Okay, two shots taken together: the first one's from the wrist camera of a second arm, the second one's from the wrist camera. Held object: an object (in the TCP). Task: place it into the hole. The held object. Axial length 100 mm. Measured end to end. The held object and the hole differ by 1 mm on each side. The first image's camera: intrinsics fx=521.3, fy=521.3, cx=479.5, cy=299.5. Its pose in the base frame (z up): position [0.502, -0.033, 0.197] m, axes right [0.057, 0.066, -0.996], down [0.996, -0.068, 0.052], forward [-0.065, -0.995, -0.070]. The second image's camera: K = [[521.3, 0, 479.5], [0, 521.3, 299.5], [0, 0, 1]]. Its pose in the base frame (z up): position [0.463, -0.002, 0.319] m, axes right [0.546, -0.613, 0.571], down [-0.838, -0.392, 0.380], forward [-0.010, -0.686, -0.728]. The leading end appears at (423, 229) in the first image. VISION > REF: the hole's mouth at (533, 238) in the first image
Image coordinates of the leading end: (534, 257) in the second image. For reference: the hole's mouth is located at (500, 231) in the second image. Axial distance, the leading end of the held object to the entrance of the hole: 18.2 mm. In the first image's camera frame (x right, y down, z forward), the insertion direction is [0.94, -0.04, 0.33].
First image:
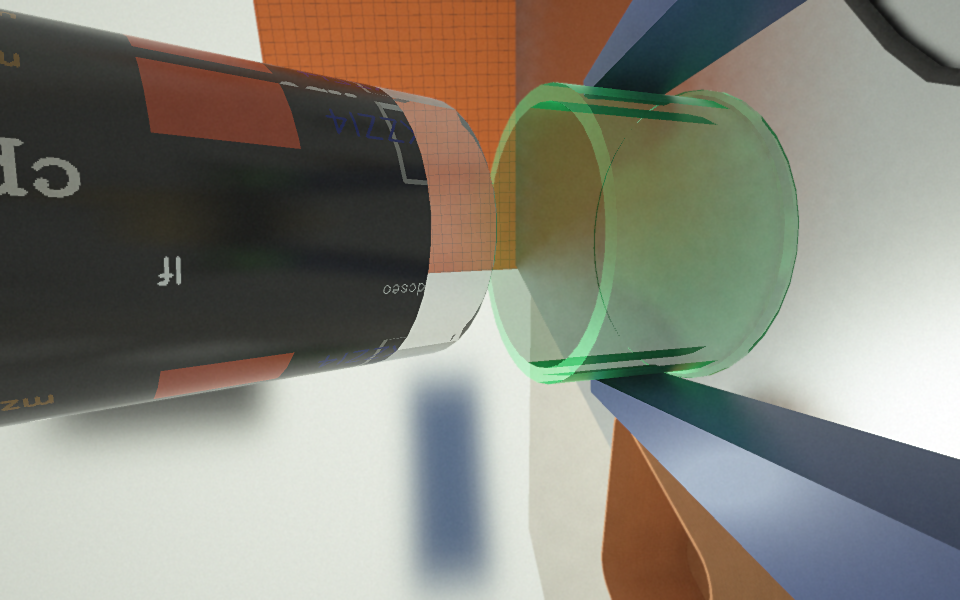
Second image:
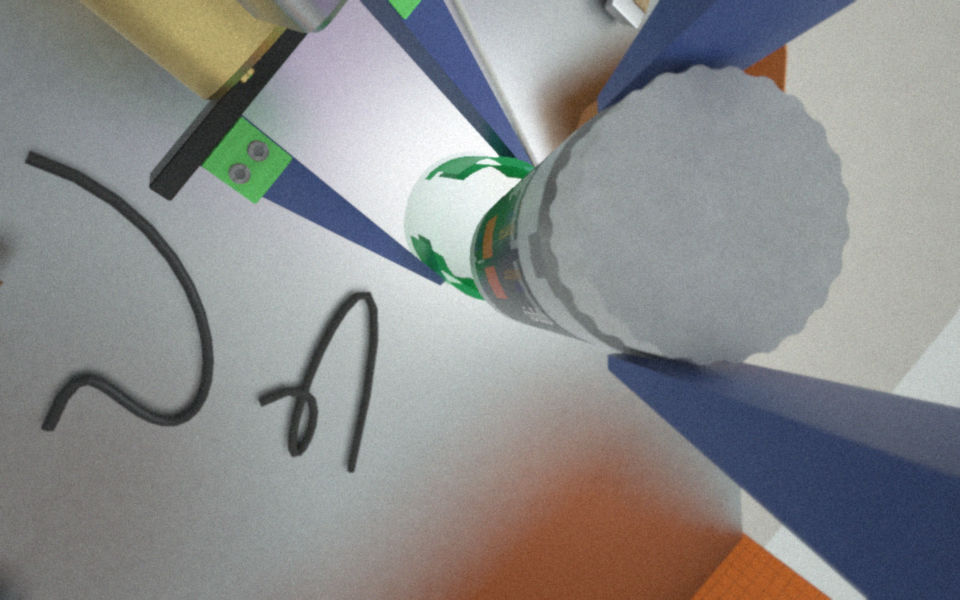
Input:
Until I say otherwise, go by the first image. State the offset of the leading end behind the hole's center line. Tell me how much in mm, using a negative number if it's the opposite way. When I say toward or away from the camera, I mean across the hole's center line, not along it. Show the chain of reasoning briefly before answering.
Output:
The first image: leading end at (423, 229), hole at (533, 238)
The second image: leading end at (534, 257), hole at (500, 231)
Let g be the gap along the axis, d the offset away from the first image's camera, and s the offset downward in the first image
s ≈ -1.4 mm
In the first image it looks 19.4 mm out along the axis: 0.9 g + 0.43 d = 19.4
In the second image it looks 13.1 mm out along the axis: 0.45 g + 0.79 d + 0.42 s = 13.1
Solving: g = 18.2 mm, d = 6.9 mm
Final answer: 6.9

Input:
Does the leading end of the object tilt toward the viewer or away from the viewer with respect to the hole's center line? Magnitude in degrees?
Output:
20 deg away

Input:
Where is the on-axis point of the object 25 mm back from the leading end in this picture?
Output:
(280, 227)

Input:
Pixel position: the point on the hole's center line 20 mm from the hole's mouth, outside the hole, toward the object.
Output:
(422, 238)

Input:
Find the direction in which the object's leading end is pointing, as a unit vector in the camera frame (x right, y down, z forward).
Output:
[0.77, -0.08, 0.64]

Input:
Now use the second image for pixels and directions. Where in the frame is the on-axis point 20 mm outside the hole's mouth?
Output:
(527, 240)

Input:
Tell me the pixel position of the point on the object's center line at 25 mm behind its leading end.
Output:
(557, 252)

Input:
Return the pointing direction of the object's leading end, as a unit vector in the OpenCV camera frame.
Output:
[-0.15, -0.02, 0.99]

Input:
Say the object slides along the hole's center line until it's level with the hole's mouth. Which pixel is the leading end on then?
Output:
(510, 248)

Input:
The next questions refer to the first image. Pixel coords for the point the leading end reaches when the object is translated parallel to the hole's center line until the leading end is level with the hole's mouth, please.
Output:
(517, 230)

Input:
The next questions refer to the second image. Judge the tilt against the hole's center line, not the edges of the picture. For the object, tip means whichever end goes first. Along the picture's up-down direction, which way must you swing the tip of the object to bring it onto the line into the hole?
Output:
Upward

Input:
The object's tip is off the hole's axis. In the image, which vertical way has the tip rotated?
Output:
Down

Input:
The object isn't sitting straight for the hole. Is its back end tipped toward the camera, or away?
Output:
Toward

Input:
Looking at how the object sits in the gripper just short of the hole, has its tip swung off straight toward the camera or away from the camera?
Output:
Its tip has swung 18° away from the camera.
